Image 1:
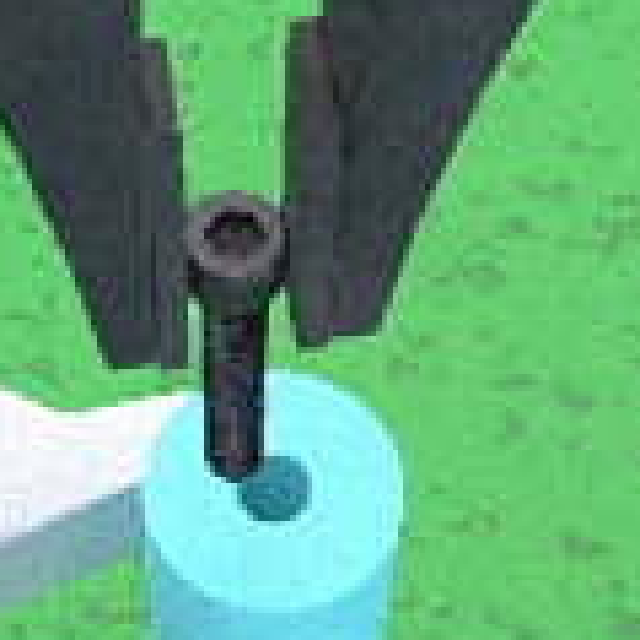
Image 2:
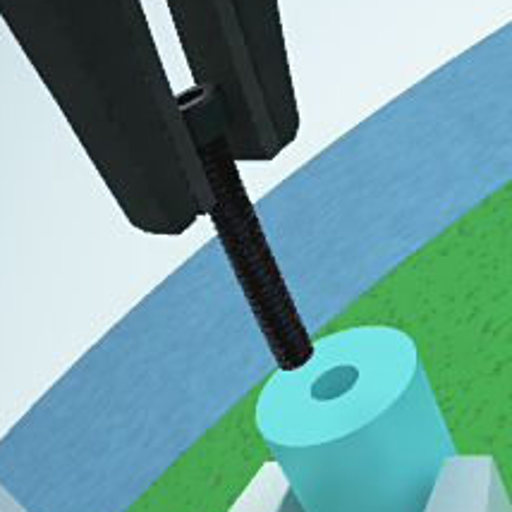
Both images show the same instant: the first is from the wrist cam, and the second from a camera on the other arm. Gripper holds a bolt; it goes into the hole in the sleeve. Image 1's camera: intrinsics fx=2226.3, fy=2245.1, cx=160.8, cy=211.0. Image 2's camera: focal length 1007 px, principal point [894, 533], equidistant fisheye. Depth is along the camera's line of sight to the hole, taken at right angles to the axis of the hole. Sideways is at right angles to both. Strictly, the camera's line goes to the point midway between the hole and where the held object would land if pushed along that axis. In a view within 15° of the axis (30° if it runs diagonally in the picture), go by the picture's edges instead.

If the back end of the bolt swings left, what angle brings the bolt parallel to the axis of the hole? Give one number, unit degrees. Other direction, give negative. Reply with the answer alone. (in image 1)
-1
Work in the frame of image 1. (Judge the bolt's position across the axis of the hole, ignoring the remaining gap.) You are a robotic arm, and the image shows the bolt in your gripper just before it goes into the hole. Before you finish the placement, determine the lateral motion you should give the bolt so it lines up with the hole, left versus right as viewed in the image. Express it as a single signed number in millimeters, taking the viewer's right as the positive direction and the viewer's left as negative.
+3 mm
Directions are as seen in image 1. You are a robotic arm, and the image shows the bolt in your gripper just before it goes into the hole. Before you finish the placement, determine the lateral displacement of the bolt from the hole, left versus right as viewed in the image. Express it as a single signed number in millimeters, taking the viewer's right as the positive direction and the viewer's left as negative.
-3 mm
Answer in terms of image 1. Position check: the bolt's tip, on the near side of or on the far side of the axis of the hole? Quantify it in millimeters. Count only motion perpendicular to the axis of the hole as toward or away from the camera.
0 mm
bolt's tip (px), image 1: [234, 456]
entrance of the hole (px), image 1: [273, 487]
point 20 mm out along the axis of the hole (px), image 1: [282, 342]
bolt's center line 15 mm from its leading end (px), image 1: [234, 344]
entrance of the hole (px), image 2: [334, 382]
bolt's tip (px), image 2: [296, 358]
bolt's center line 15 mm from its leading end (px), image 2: [236, 224]
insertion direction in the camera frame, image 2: [0.00, 0.65, 0.76]
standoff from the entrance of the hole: 5 mm
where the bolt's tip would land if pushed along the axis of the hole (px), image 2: [317, 400]
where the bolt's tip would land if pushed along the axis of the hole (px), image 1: [233, 491]
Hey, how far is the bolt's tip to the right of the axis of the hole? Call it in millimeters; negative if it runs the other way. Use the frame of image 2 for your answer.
-2
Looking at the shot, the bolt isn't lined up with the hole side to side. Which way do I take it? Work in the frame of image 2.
Right
